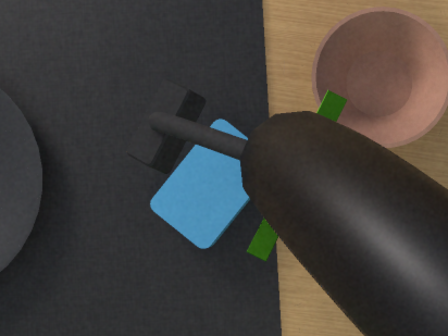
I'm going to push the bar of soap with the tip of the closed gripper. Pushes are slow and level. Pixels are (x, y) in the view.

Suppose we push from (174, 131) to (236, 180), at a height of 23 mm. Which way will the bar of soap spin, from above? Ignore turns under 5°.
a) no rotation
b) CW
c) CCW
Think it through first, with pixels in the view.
In the view, it goes mostly right.
The center of mass is at (213, 184).
The push's line passes above the center of mass.
Pushing right, above the center of mass, turns it clockwise.
Answer: b
